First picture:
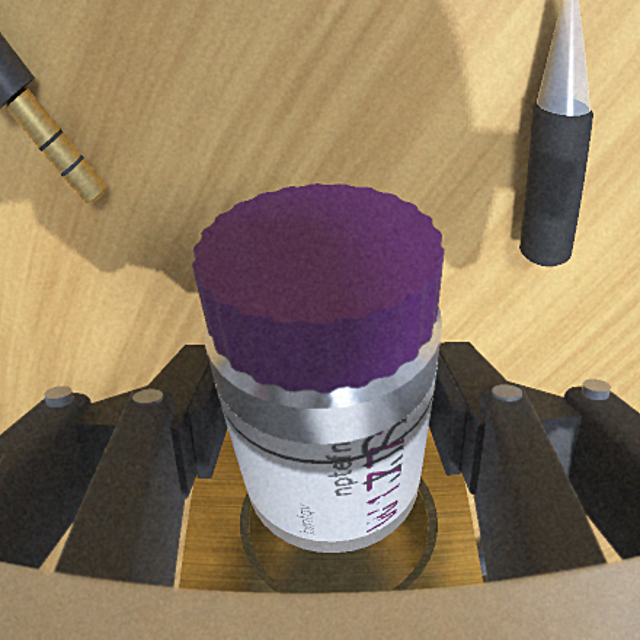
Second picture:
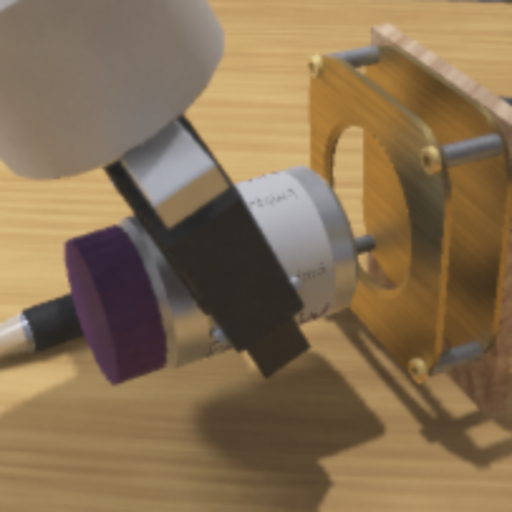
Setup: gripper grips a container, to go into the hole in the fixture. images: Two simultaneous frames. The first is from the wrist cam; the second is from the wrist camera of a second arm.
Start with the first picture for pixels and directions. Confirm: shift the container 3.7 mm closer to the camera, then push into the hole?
Not yet. Tilt the container's back end 2° right, pivoting on its leading end. Then make that move, and guide it straight in.
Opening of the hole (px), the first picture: (338, 518)
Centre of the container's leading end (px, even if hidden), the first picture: (333, 480)
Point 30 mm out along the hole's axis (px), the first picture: (339, 448)
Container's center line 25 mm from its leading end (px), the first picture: (328, 408)
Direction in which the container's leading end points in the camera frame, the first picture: [0.03, 0.79, 0.62]
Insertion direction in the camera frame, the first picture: [-0.01, 0.77, 0.64]
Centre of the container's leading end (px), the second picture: (325, 236)
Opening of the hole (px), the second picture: (365, 209)
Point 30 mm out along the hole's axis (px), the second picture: (255, 239)
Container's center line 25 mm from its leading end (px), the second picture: (233, 265)
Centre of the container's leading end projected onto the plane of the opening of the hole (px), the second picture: (367, 224)
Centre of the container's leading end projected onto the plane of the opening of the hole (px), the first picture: (333, 504)
